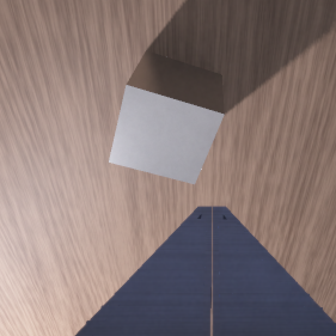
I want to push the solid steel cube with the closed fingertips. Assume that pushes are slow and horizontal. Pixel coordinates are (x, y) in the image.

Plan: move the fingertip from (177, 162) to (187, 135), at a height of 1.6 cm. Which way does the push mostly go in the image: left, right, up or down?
up

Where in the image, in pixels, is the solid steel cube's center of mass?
(169, 115)

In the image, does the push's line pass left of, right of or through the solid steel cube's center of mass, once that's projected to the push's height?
Right of it

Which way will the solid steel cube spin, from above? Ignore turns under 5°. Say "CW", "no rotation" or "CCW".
CCW
